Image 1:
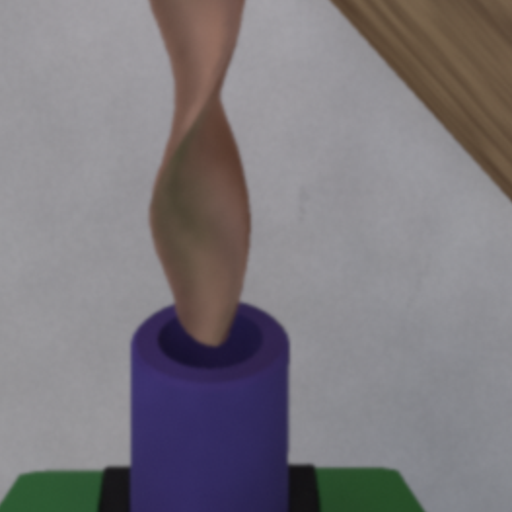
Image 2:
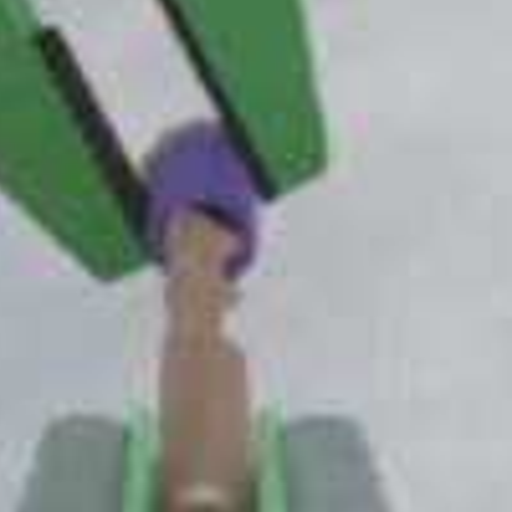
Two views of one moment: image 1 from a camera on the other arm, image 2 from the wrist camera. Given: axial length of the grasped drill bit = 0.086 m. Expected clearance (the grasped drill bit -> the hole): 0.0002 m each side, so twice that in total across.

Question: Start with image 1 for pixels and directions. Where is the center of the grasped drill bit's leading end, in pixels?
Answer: (201,316)
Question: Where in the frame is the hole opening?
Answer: (210,337)
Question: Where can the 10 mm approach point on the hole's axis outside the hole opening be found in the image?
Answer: (211,213)
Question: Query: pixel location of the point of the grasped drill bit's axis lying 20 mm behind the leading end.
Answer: (197,64)
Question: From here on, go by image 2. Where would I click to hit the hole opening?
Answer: (203,239)
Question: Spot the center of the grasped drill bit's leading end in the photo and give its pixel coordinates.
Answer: (203,233)
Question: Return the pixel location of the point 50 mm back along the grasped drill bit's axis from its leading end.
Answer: (204,380)
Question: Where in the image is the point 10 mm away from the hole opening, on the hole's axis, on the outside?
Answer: (203,267)
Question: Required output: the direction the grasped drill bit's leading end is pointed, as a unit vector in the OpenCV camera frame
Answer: [0.00, -0.31, 0.95]
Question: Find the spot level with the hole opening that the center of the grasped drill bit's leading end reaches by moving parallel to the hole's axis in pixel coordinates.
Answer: (203,227)
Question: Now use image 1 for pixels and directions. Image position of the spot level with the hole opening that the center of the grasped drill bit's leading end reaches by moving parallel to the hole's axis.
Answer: (201,346)
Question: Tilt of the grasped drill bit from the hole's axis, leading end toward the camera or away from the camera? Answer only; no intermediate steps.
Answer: away
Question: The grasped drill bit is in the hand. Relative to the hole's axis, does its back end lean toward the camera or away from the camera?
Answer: toward
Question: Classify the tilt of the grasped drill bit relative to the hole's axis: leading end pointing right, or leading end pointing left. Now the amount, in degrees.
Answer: right, 1°
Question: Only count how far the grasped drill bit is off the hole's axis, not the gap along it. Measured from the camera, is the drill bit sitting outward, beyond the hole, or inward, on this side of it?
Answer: Inward
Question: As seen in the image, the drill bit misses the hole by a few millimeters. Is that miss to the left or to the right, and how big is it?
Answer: To the left, 1 mm
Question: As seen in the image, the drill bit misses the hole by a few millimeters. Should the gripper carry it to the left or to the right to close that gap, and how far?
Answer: To the right, 1 mm
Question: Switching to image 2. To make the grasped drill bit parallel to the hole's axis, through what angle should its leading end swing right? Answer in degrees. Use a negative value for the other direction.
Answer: 0
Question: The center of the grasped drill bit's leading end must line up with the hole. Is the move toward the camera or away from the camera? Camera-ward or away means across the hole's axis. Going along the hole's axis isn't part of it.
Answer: away
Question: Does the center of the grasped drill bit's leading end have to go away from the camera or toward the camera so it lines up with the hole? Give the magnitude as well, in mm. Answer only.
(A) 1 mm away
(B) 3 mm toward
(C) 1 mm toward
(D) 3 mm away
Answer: A
